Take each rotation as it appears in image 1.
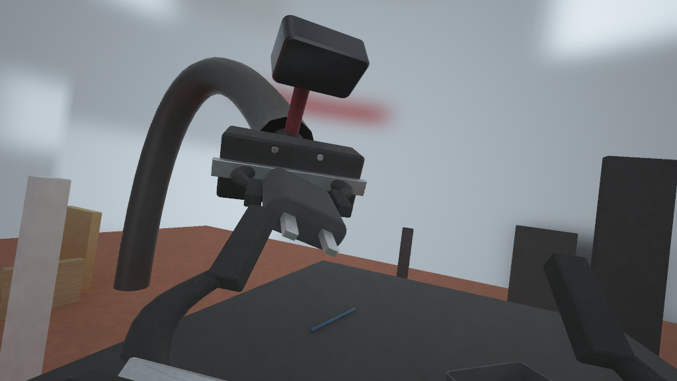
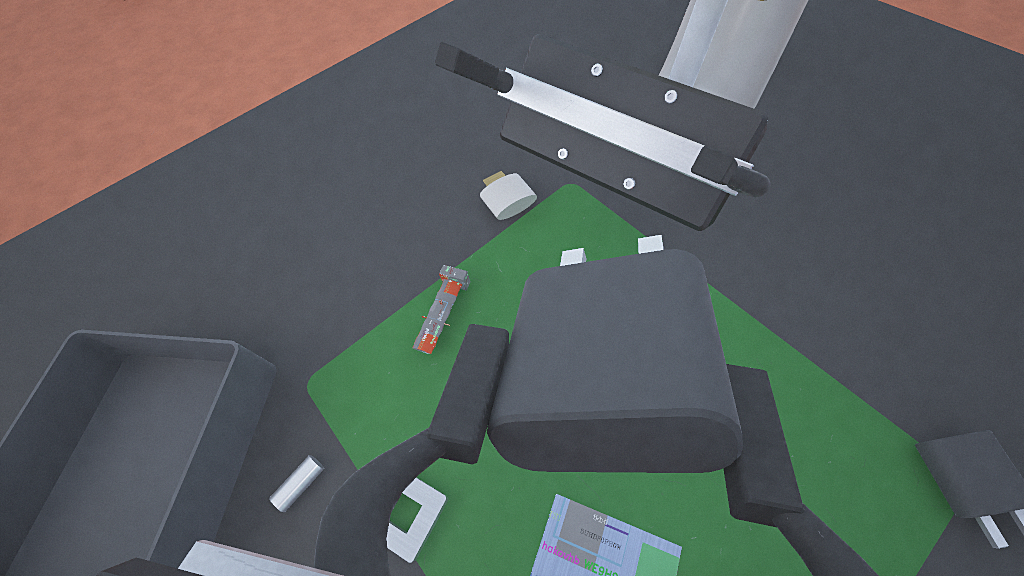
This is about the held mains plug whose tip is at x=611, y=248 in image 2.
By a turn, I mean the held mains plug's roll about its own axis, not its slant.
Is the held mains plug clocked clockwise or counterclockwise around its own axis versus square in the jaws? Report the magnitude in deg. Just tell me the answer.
20 degrees clockwise
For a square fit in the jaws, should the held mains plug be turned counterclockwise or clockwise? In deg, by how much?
20 degrees counterclockwise
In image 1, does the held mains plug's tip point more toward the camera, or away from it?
Toward
